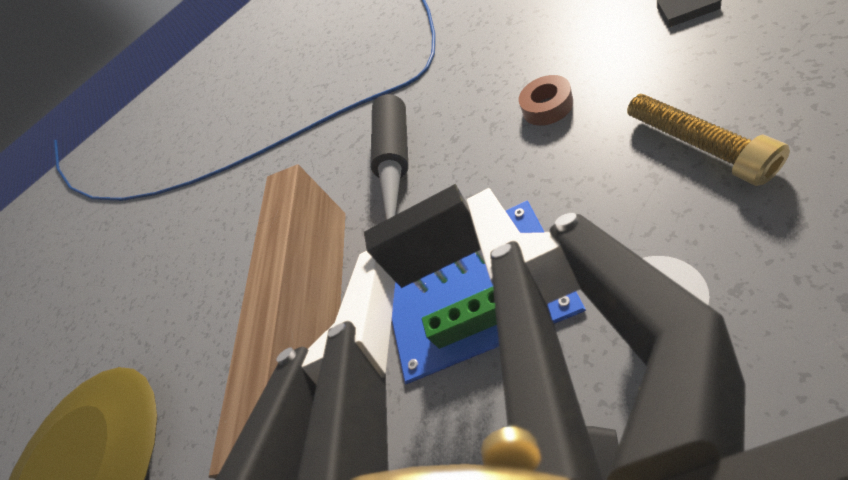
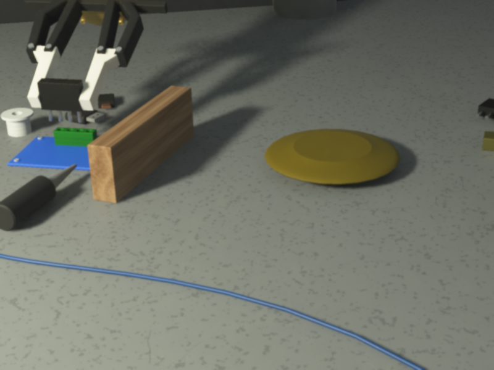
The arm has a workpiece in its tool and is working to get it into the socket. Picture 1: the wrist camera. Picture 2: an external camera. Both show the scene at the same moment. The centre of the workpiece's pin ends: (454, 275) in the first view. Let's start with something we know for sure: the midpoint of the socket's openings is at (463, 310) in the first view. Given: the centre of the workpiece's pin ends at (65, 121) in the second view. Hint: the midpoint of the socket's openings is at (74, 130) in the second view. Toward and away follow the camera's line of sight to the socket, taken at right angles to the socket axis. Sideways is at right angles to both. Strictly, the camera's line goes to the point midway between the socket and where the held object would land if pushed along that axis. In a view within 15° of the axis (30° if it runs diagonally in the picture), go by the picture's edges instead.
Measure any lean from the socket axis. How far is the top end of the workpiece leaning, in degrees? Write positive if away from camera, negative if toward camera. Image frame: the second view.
-5°
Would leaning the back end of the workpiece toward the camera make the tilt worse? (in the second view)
Yes
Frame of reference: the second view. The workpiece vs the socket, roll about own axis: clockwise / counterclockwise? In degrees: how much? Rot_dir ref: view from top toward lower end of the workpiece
counterclockwise, 1°
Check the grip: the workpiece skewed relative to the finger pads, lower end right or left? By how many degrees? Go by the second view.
0°
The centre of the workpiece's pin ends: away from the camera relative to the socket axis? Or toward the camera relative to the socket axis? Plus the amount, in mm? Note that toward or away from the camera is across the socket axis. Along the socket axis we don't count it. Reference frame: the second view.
toward, 7 mm
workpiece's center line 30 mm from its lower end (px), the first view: (416, 224)
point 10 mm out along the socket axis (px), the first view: (453, 298)
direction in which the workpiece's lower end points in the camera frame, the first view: [0.44, 0.57, 0.69]
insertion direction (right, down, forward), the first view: [0.41, 0.51, 0.76]
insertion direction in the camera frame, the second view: [0.02, 0.90, 0.43]
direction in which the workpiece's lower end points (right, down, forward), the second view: [0.03, 0.86, 0.51]
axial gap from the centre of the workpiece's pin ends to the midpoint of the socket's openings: 11 mm
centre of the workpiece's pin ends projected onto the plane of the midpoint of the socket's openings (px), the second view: (67, 133)
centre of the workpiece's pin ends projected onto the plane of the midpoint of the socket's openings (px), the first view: (464, 288)
